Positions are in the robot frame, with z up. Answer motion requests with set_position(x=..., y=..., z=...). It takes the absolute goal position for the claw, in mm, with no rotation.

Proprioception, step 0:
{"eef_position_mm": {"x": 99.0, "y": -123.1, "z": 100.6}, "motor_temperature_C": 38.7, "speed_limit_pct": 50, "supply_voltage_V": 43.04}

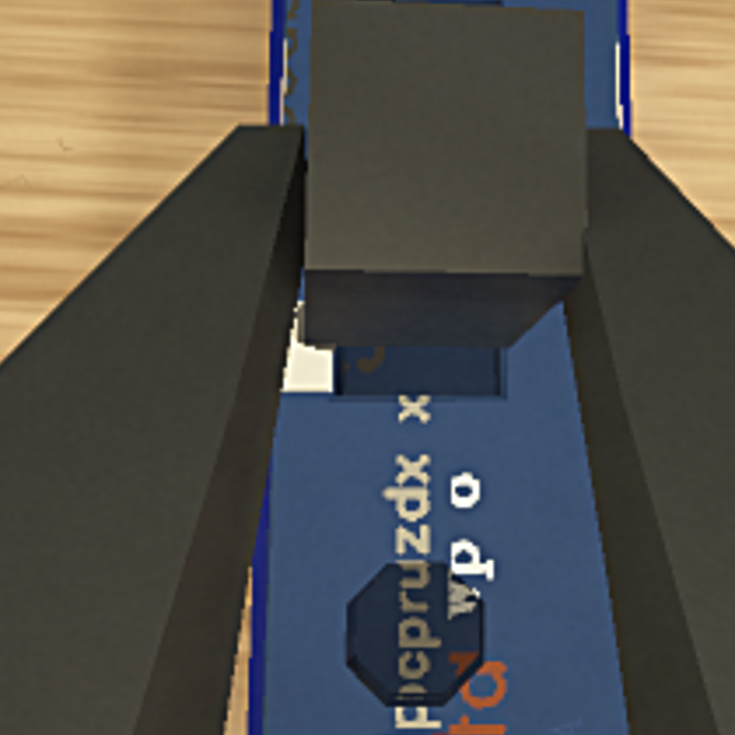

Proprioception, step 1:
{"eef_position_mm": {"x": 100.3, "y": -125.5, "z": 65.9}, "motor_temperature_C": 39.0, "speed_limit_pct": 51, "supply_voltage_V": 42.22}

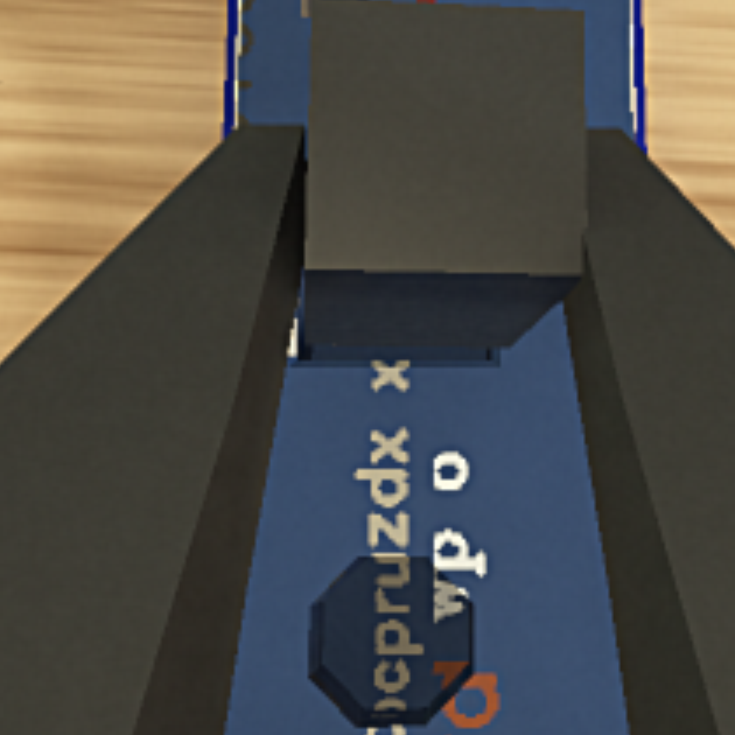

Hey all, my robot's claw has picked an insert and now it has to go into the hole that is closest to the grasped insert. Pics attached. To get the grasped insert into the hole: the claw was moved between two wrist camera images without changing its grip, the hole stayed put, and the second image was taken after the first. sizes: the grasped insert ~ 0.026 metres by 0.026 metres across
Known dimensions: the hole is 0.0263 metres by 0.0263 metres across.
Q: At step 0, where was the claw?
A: {"x": 99.0, "y": -123.1, "z": 100.6}
